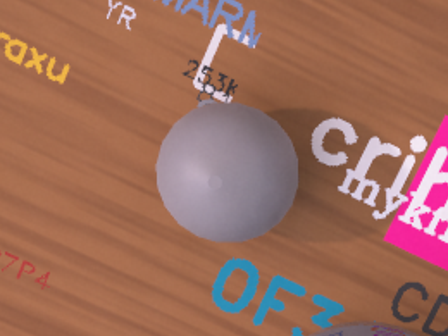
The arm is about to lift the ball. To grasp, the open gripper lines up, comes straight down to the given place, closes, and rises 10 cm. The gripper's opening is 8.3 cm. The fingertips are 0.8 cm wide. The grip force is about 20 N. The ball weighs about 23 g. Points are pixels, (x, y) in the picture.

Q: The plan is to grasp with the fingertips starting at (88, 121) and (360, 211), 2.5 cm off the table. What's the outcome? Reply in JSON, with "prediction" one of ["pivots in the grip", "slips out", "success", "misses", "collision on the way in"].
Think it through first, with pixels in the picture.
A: Way in: clear.
The fingers overlap it by 1.7 cm from their tips.
Width at the pads: 3.9 cm
Once gripped, the pads press on it about 10° from head-on.
Weight: about 23 g
Center of mass: (228, 172), 0.2 cm horizontally from the middle of where it's gripped
The pads can hold that.
Answer: {"prediction": "success"}
